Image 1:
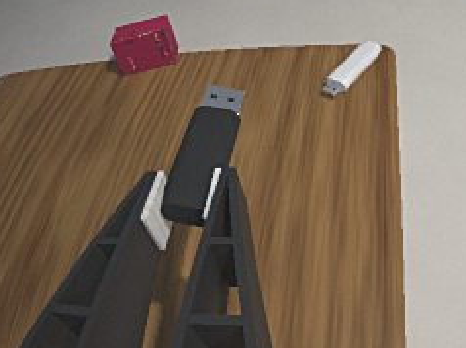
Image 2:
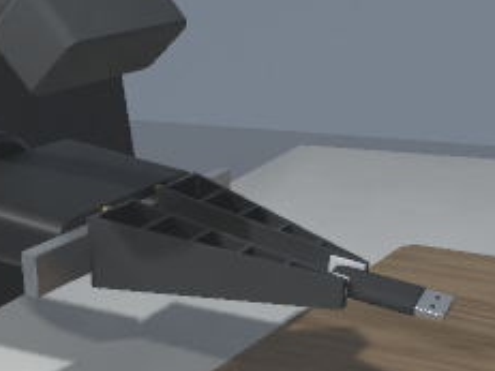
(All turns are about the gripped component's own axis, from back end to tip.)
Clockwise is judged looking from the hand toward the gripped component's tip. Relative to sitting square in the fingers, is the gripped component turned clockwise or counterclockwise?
Clockwise
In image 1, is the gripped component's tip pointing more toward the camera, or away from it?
Away
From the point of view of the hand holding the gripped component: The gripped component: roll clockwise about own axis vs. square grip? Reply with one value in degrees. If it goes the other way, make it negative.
18.6
